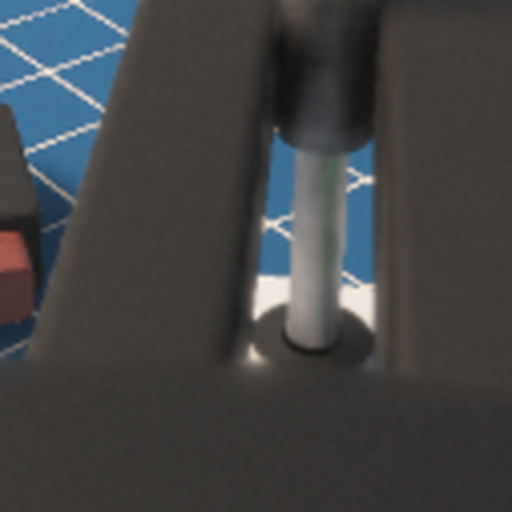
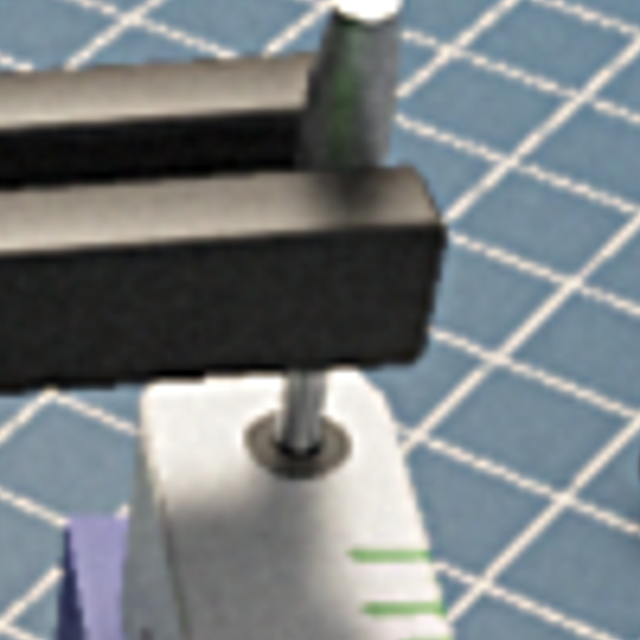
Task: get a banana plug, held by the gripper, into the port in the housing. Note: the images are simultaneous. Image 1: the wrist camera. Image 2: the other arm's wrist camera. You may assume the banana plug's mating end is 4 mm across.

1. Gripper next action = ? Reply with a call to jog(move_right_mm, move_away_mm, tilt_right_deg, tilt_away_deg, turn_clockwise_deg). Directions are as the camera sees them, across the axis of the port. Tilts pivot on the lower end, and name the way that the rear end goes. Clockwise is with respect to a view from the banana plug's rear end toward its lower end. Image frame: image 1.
jog(0.0, 0.2, 0, 0, 0)
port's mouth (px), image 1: (312, 338)
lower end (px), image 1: (312, 337)
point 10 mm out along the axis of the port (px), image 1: (317, 224)
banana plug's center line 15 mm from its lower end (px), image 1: (321, 165)
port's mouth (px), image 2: (297, 442)
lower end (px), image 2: (296, 441)
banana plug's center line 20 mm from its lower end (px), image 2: (327, 244)
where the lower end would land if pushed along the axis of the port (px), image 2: (295, 442)
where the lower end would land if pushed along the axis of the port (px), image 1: (312, 339)
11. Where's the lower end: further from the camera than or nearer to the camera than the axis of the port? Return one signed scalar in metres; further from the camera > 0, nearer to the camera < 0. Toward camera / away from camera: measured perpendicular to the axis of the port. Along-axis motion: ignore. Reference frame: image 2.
0.000
